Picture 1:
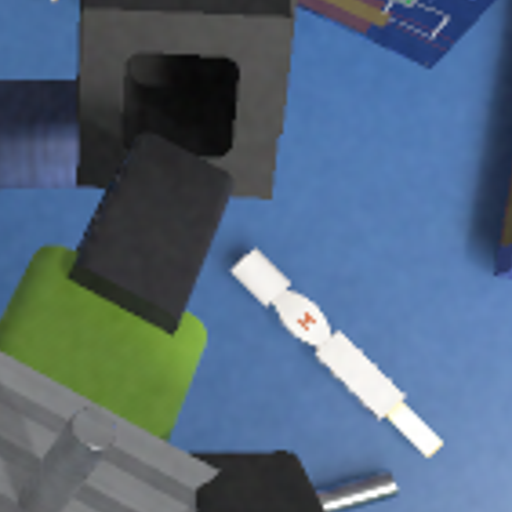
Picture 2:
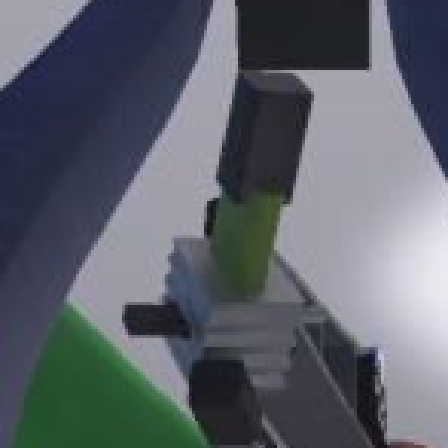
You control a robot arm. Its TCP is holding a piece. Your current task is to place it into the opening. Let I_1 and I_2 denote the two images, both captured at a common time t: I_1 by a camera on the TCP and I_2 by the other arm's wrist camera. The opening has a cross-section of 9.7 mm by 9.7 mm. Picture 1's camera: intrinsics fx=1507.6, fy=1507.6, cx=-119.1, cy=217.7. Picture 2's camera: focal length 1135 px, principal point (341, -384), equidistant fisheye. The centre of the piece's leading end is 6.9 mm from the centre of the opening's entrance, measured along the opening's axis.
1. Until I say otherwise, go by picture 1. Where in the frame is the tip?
(169, 185)
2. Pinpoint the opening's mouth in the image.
(179, 105)
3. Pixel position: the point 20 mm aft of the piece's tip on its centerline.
(97, 346)
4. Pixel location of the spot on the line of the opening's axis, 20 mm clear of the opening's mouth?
(170, 218)
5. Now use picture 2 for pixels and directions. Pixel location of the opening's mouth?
(305, 39)
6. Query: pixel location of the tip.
(275, 81)
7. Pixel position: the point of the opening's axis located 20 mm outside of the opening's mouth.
(307, 155)
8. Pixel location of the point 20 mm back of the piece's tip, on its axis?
(249, 204)
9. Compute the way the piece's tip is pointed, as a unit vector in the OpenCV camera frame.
[0.20, -0.98, 0.09]
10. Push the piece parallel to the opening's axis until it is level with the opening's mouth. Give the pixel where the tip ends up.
(274, 40)
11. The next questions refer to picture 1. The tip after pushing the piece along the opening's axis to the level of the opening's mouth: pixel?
(172, 149)
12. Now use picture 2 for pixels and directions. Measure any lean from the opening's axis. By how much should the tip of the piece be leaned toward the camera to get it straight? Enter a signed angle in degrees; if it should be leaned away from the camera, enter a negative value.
12.5°
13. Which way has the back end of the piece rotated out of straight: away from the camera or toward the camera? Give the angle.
Toward the camera, 12.5°
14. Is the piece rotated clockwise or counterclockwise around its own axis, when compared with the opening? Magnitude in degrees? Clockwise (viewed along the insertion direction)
22.8° clockwise
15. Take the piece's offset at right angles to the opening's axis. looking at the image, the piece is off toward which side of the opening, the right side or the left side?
the left side
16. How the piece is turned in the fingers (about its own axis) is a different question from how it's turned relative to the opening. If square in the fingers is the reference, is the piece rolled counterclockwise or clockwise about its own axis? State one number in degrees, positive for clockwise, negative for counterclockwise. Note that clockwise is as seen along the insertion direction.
+18.1
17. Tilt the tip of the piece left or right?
Left
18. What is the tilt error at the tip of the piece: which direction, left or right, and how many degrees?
Right, 12.0°
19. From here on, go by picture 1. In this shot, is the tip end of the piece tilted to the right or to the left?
It's tilted to the right.
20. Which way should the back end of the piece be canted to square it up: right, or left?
It should be canted right.
